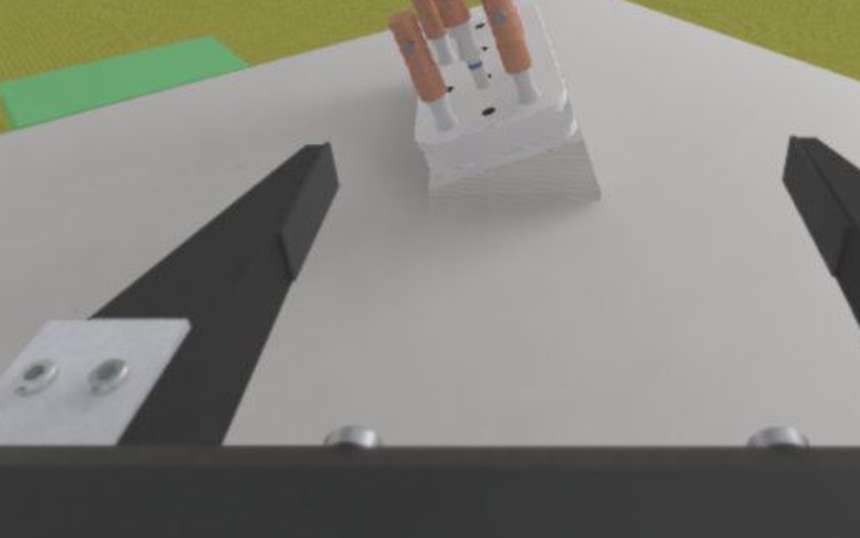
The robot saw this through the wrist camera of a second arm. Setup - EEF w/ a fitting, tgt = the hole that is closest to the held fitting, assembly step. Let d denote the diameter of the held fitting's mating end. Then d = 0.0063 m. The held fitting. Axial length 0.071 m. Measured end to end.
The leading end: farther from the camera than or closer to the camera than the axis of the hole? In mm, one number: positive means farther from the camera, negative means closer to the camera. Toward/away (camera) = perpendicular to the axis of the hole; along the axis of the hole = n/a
0.9
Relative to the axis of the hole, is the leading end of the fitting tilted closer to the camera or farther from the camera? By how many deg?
Closer, 2 deg
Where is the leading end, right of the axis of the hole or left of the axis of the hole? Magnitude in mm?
Right, 2.2 mm
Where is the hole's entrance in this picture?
[488, 111]
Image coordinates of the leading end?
[484, 86]
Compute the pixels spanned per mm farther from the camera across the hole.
1.1
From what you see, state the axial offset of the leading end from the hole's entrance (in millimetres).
12.1 mm
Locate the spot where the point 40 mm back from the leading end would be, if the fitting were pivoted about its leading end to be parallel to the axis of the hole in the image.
[452, 5]
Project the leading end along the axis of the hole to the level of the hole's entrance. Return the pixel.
[492, 108]
